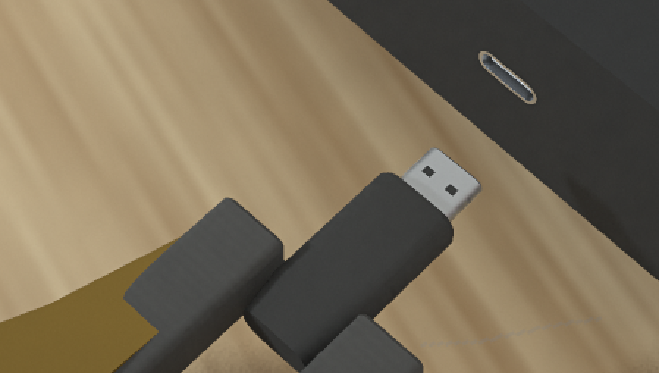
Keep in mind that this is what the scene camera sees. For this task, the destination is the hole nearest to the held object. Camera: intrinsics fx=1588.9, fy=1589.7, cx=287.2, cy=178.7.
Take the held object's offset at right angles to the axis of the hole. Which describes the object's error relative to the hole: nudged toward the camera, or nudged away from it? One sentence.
It's nudged toward the camera.

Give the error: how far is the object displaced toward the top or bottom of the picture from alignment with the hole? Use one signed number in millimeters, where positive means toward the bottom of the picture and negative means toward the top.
+4 mm

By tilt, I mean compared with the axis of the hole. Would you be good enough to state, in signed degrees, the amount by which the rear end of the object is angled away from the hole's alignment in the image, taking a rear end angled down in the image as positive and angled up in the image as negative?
+2°

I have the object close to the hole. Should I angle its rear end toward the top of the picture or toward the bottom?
Top
